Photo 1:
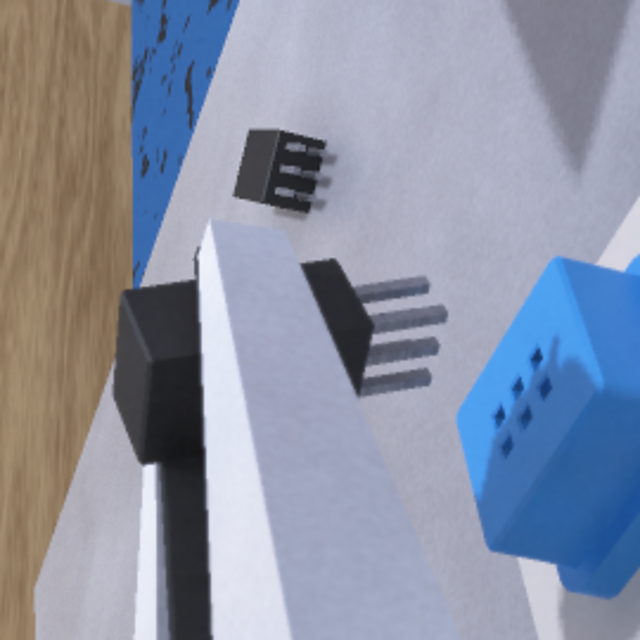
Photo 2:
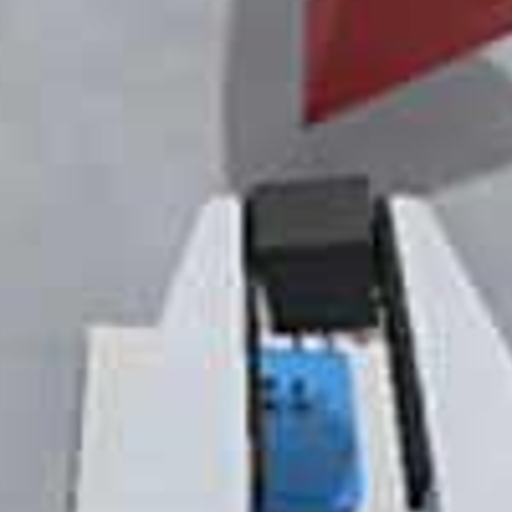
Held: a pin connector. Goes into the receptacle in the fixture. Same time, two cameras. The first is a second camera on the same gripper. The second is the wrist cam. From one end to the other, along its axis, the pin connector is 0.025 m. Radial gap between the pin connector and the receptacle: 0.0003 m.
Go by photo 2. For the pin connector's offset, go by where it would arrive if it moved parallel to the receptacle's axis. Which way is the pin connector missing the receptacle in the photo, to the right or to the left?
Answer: It's missing it to the right.
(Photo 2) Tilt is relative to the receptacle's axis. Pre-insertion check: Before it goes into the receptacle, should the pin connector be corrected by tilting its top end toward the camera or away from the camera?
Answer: Its top end should be tilted 18° away from the camera.
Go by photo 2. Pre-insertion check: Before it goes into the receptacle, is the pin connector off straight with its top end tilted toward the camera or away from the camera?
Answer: Its top end is tilted 18° toward the camera.
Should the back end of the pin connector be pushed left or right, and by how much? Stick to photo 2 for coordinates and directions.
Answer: Right, 10°
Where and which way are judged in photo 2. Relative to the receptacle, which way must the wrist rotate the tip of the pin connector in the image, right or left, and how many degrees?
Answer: Left, 10 degrees
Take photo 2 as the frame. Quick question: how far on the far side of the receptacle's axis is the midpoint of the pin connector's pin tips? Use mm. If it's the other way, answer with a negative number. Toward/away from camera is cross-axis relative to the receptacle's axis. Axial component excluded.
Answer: 1.2
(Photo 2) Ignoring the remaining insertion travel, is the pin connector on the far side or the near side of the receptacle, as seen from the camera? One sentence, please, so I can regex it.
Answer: It is on the far side.
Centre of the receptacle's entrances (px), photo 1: x=520, y=402
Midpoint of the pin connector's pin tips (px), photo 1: x=427, y=330
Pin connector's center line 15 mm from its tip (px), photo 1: x=252, y=359
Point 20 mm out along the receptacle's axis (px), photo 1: x=296, y=353
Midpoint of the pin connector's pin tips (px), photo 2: x=328, y=333
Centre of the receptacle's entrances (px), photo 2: x=270, y=393
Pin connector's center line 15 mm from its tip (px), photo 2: x=318, y=265
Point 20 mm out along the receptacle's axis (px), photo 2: x=295, y=271
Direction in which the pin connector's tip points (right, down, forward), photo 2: [0.15, 0.56, 0.82]
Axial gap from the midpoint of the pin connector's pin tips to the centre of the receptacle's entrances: 10.7 mm
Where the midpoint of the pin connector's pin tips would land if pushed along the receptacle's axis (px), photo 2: x=313, y=395
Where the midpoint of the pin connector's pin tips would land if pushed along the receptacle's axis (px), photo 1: x=548, y=358
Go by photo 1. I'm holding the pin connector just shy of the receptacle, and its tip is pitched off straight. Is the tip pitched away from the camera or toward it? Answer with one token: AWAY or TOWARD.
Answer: AWAY
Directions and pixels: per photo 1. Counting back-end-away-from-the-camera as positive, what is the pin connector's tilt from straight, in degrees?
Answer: -3 degrees
